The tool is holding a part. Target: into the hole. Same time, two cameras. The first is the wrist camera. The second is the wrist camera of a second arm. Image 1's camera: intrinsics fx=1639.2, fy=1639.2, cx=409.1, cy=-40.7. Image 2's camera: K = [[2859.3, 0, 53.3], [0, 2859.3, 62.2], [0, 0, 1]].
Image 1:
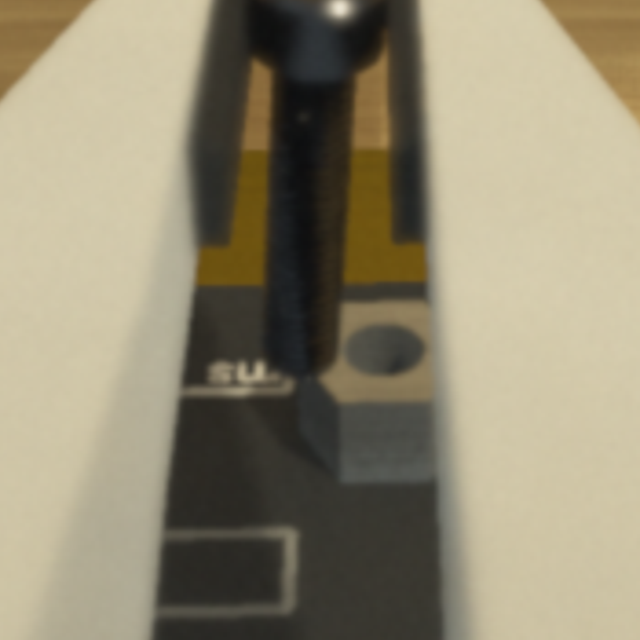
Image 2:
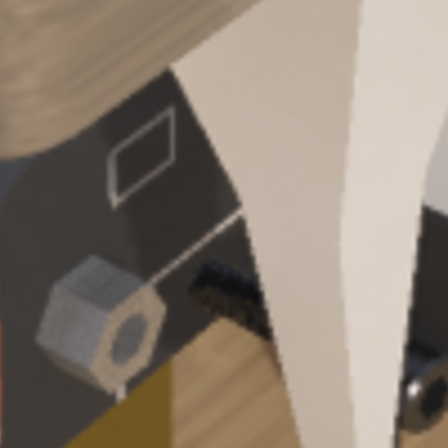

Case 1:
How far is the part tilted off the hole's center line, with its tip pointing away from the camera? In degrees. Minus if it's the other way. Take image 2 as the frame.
5.5
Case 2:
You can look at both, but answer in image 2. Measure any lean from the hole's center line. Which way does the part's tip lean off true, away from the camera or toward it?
Away
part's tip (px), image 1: [300, 354]
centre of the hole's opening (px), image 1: [384, 349]
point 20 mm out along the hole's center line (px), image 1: [381, 140]
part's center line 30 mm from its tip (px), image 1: [317, 14]
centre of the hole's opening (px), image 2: [128, 339]
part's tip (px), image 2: [204, 279]
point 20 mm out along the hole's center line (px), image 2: [266, 411]
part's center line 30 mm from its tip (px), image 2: [409, 385]
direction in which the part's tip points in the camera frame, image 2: [-0.71, -0.34, 0.62]
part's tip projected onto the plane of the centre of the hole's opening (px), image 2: [162, 258]
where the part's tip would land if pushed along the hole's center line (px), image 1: [302, 418]
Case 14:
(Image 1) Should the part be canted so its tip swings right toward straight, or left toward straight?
Right
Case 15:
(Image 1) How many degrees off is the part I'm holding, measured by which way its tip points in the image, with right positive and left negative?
-4.1°
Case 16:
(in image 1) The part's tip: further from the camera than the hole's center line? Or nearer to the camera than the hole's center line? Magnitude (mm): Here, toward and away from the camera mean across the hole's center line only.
nearer, 7.8 mm
